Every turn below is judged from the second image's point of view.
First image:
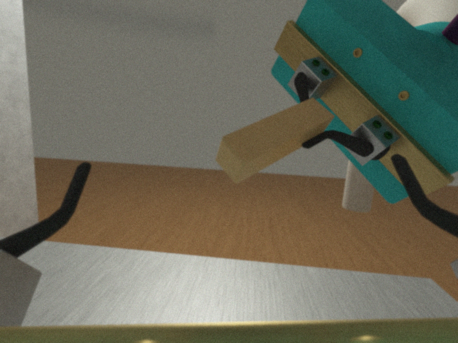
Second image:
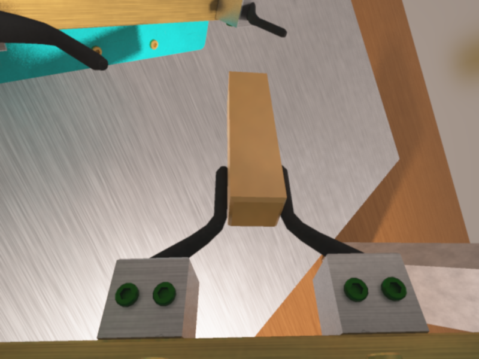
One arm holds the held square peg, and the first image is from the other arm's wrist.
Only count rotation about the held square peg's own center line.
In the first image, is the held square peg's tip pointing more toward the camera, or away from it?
toward

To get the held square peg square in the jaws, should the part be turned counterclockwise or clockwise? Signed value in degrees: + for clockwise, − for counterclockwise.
-6
